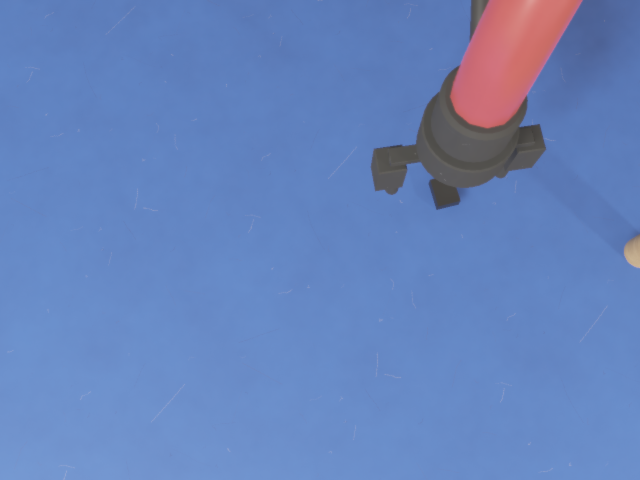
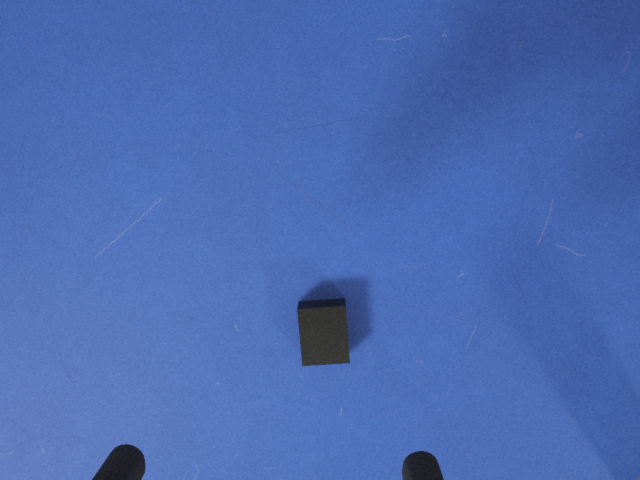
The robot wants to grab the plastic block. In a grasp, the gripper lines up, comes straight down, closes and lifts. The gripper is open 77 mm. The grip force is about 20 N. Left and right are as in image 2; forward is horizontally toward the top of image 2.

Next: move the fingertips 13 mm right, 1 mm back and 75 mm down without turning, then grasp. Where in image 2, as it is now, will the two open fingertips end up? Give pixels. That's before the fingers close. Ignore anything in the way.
[236, 359] and [408, 362]

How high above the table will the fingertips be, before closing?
5 mm

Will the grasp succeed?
Yes

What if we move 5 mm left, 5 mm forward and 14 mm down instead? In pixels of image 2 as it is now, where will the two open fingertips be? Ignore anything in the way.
[145, 420] and [379, 425]

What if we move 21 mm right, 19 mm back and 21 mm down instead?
[230, 470] and [450, 476]

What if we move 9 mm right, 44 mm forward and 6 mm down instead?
[173, 315] and [433, 320]
